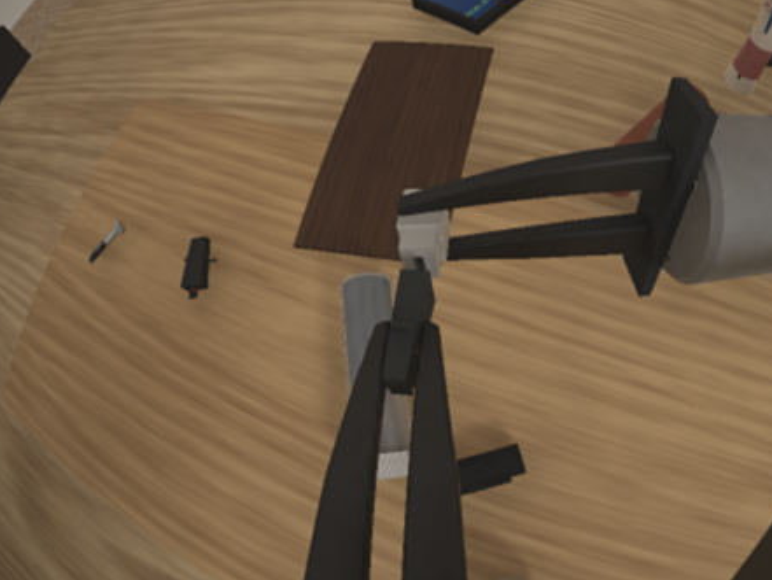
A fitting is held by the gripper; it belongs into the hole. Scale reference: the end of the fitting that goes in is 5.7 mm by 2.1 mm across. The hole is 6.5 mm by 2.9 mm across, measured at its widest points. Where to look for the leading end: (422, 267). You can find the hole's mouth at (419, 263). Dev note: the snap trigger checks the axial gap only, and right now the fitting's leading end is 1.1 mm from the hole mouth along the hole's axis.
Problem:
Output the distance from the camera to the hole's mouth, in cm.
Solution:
14.5 cm
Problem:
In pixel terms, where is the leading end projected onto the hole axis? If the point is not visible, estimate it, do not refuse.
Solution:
(419, 266)
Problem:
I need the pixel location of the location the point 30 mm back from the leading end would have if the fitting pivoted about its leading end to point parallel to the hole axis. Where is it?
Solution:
(411, 356)
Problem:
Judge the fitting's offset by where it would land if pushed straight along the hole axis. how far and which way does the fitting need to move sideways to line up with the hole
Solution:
1.2 mm left
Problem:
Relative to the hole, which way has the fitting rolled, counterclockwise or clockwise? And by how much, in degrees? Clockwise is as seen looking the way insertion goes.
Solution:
Can't tell exactly from this view: somewhere between 32.0° clockwise and 3.0° counterclockwise. I'd look again from closer, or from another side.
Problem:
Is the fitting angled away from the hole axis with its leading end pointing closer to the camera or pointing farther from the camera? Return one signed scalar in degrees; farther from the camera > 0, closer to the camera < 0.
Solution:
-4.0
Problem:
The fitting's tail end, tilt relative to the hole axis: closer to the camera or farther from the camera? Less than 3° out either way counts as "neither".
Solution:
farther
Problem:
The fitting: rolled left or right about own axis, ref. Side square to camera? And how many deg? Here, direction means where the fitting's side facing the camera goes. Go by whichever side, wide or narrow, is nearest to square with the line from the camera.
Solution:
Hard to tell from this view: somewhere between 20.0° left and 15.0° right. I'd look again from closer, or from another side.
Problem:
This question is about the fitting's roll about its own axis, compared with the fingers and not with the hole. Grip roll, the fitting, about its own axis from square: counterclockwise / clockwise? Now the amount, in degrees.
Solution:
Can't tell exactly from this view: somewhere between 24.0° clockwise and 11.0° counterclockwise. I'd look again from closer, or from another side.
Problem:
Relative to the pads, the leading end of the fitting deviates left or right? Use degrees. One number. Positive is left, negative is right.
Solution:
-4.9
